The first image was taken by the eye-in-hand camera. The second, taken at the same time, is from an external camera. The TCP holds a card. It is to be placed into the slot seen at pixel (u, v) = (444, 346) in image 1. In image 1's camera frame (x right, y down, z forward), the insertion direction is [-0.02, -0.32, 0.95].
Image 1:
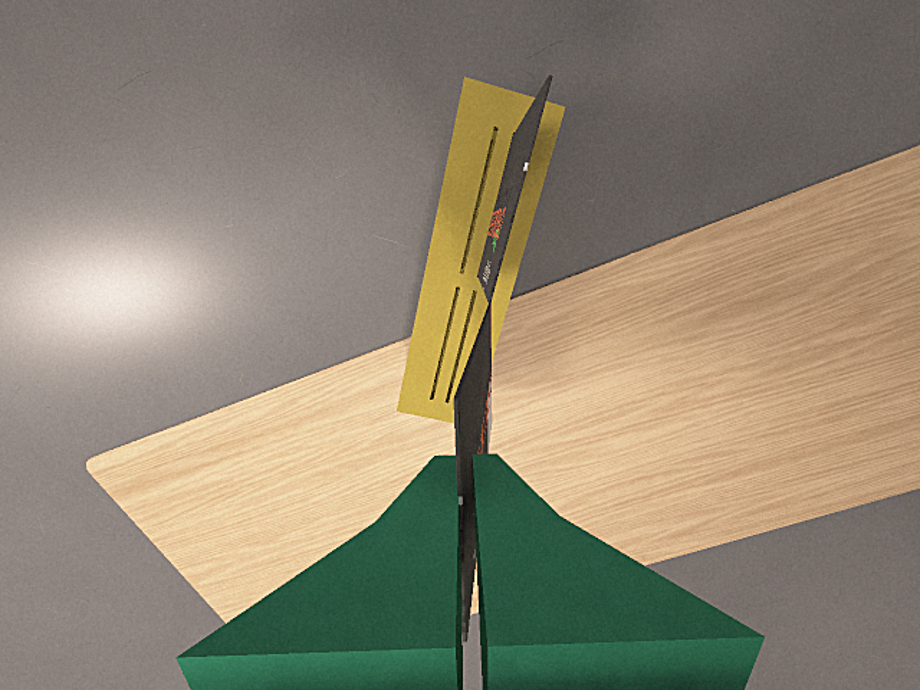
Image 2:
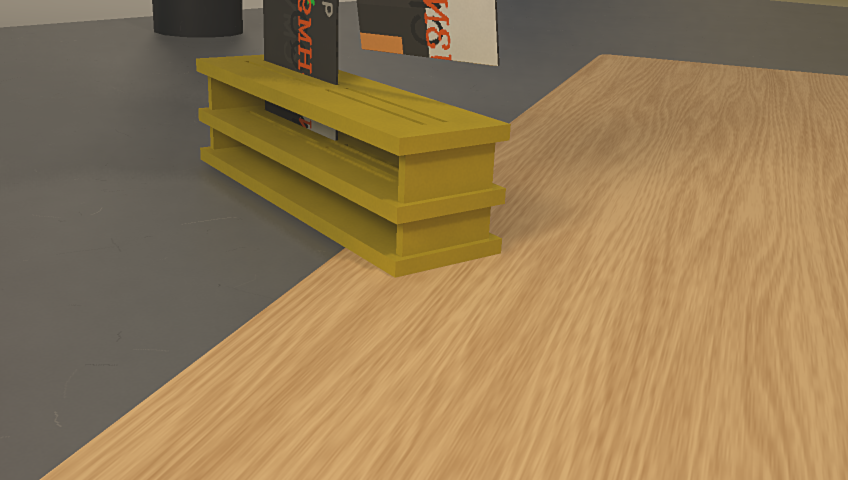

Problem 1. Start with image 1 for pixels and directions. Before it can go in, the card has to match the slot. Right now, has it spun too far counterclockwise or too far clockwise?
counterclockwise
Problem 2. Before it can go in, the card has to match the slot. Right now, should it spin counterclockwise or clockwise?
clockwise
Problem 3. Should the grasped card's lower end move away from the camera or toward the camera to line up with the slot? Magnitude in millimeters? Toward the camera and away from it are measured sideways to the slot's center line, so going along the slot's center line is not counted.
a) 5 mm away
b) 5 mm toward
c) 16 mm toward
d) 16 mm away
b
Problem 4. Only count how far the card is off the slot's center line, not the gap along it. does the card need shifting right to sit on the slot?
no
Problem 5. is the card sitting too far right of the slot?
yes
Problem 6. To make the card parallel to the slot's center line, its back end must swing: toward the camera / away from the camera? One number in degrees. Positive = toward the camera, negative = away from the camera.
-2
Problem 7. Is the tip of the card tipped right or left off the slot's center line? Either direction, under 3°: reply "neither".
right
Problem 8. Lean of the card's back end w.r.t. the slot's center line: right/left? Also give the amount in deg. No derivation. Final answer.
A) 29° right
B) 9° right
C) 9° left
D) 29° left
C
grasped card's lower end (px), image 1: (490, 365)
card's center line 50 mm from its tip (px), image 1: (479, 429)
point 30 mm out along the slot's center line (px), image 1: (441, 373)
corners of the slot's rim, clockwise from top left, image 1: (456, 287), (459, 288), (433, 398), (430, 398)
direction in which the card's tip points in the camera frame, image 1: [0.14, -0.29, 0.95]
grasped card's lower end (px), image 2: (426, 57)
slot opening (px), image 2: (371, 105)
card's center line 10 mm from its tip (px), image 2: (424, 24)
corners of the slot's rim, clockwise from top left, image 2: (325, 90), (329, 89), (425, 123), (420, 124)
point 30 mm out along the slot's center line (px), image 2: (373, 2)
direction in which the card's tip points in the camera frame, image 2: [0.08, 0.90, 0.43]
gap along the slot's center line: 13 mm
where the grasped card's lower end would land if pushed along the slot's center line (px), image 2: (425, 99)
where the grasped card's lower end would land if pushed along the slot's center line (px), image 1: (488, 354)
